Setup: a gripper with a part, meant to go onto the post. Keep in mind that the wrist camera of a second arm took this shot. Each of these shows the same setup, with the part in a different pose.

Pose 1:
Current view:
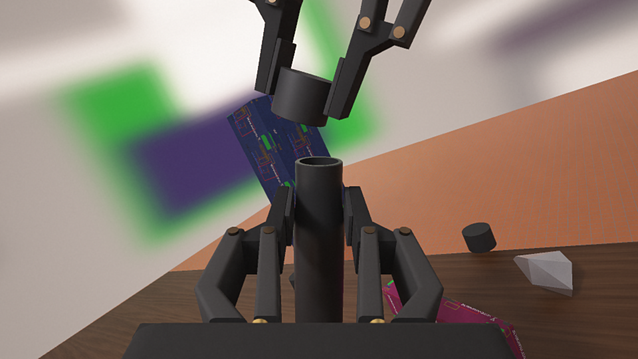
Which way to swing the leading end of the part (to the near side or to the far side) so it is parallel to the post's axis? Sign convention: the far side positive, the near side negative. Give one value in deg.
-6

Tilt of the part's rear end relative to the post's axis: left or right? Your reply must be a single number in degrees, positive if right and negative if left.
16
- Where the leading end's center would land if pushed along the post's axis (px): (299, 159)

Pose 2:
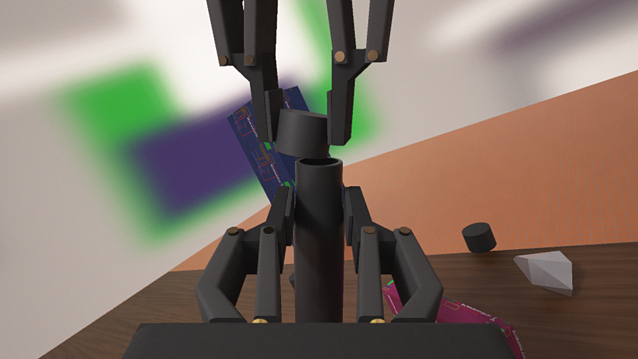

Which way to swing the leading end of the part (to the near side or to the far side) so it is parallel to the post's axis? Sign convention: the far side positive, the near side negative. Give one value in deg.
-1

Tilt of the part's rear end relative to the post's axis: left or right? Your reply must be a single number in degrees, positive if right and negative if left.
9
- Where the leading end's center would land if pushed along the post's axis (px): (301, 157)

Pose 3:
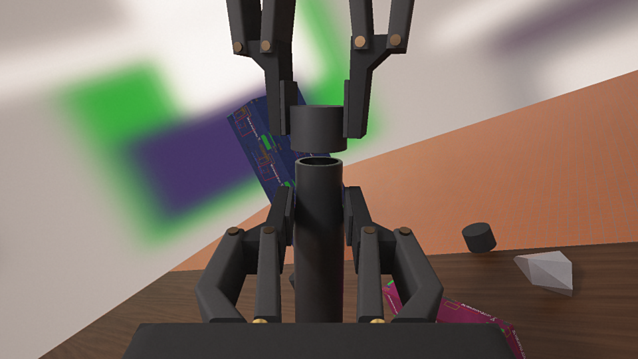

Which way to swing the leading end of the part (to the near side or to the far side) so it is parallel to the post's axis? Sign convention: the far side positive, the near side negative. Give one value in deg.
0

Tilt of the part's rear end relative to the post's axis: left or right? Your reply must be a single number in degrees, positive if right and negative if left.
0
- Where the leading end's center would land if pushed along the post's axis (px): (319, 160)

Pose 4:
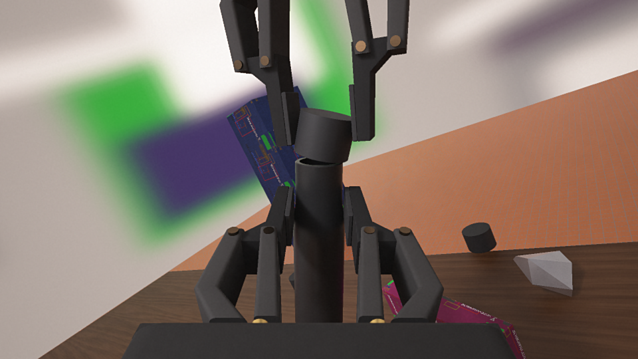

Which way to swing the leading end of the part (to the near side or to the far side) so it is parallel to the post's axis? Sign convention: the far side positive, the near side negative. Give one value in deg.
-4

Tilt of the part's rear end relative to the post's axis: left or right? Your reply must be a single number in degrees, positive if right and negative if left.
11
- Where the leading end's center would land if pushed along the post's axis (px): (321, 159)

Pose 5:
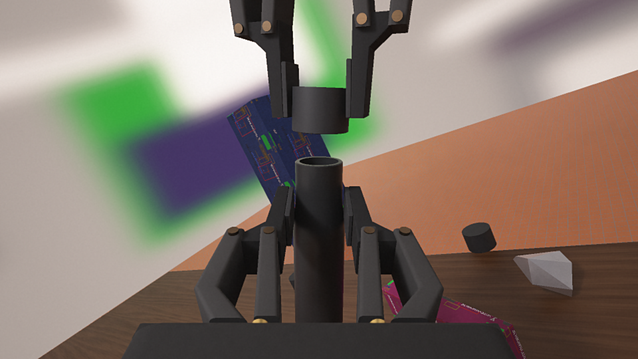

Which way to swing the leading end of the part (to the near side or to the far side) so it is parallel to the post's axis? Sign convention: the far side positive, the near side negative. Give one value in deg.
0

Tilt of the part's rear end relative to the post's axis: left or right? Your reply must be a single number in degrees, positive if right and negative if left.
2
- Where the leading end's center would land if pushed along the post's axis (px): (320, 160)

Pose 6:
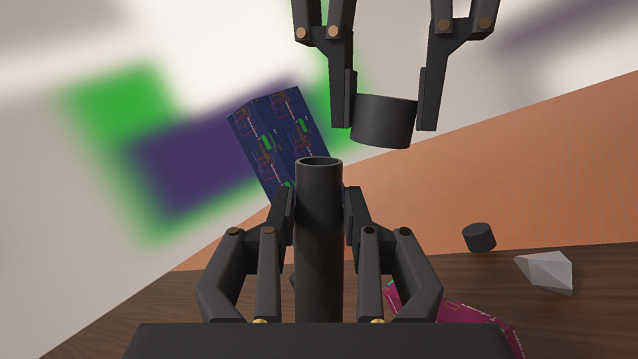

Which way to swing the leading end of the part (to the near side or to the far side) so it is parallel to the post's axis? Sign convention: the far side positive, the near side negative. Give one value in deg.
-1

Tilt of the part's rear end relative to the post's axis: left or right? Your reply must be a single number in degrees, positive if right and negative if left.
7
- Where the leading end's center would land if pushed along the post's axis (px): (378, 164)

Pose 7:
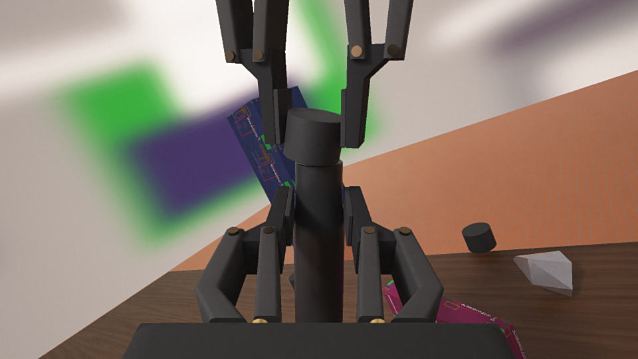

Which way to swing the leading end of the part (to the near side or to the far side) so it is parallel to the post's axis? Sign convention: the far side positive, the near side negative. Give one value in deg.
-8

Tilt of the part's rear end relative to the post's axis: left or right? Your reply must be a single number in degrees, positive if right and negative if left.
8
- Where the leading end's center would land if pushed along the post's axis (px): (311, 161)

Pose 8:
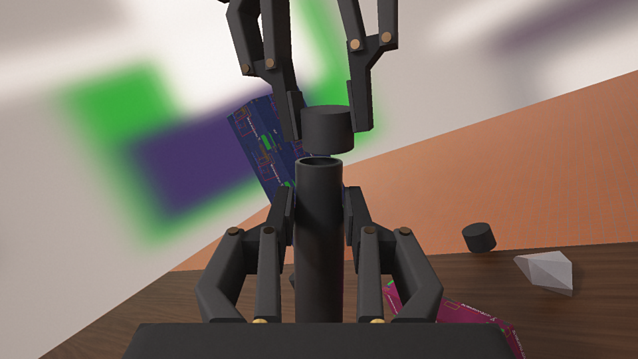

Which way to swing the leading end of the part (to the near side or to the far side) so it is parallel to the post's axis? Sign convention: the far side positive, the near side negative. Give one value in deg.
-7

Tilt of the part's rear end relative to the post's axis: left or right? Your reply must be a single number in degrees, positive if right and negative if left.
-2
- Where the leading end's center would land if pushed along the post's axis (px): (328, 155)
